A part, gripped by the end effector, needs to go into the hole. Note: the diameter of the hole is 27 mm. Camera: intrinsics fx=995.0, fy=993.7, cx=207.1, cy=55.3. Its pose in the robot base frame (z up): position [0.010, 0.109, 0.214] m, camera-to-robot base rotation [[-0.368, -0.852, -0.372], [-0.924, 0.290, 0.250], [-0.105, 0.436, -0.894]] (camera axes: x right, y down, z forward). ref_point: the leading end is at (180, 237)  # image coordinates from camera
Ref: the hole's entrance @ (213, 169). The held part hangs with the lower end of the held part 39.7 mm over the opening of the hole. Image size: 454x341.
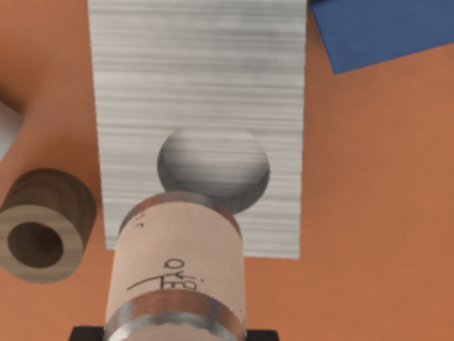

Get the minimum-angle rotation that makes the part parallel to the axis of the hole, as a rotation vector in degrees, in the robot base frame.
[-5, 2, 0]
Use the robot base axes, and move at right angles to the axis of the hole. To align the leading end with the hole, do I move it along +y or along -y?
+y
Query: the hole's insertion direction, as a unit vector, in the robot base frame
[0.00, 0.00, -1.00]
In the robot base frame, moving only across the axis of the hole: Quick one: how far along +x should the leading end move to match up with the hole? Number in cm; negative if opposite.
-0.96
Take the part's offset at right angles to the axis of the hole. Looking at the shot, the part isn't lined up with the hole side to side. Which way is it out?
Left
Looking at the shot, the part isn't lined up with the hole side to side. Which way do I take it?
Right
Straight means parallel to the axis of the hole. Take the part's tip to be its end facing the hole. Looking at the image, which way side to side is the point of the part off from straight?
Left
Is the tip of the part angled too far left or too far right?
Too far left
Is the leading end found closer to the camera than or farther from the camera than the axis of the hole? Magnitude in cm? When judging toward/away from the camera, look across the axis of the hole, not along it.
Closer, 0.88 cm
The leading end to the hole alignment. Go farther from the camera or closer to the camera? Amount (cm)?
Farther, 0.88 cm
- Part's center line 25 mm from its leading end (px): (175, 323)
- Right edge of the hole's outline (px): (268, 181)
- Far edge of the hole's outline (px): (203, 215)
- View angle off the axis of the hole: 33 degrees
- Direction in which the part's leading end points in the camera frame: [0.01, -0.44, 0.90]
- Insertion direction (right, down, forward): [0.11, -0.44, 0.89]
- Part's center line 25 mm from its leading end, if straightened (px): (161, 322)
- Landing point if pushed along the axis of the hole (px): (202, 135)
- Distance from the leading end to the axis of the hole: 0.97 cm
